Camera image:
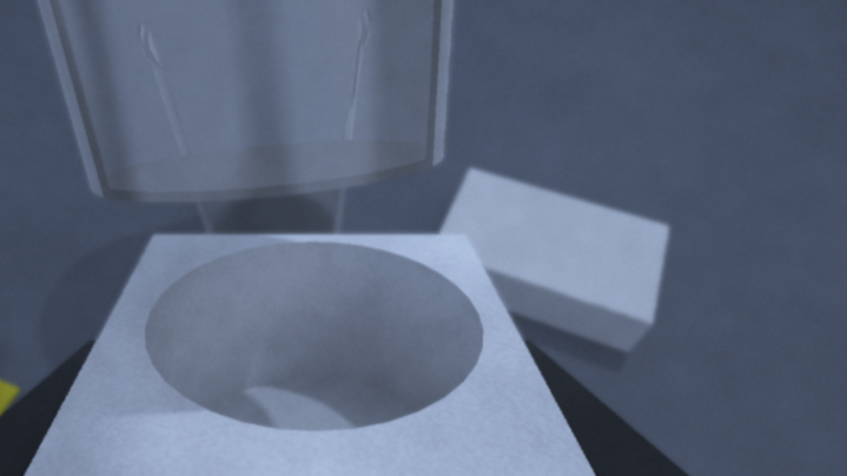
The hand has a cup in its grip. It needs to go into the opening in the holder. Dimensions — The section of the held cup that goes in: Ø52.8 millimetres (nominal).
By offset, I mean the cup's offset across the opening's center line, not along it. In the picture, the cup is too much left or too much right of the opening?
Too much left
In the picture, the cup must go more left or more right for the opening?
More right
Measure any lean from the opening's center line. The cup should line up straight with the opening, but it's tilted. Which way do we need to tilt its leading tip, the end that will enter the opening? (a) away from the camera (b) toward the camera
a
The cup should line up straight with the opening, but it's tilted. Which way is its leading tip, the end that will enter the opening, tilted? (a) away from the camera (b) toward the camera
b
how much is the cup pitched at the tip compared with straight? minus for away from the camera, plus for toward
+11°
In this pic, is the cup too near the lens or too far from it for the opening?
Too far
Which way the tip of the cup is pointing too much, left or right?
It points too much to the right.
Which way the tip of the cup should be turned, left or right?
It should be turned to the left.
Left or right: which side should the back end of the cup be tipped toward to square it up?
Right
